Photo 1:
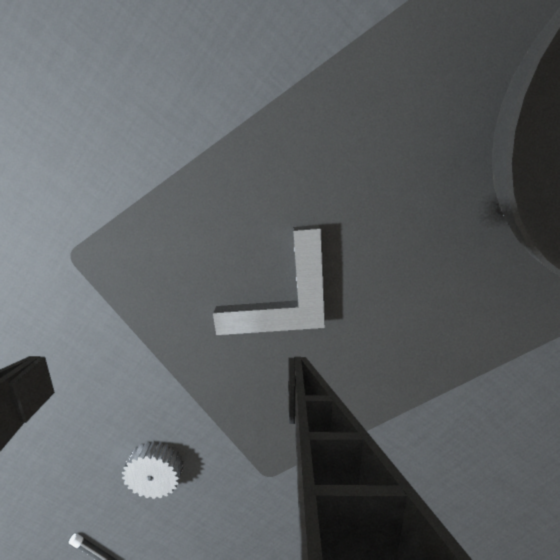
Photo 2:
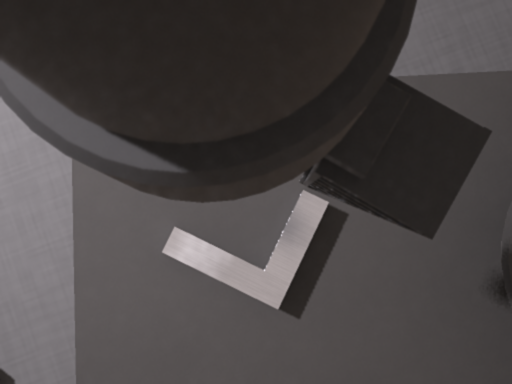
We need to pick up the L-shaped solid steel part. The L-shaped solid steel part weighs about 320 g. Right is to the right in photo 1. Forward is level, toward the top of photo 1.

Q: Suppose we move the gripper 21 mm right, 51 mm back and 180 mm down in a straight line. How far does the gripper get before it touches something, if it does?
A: About 167 mm
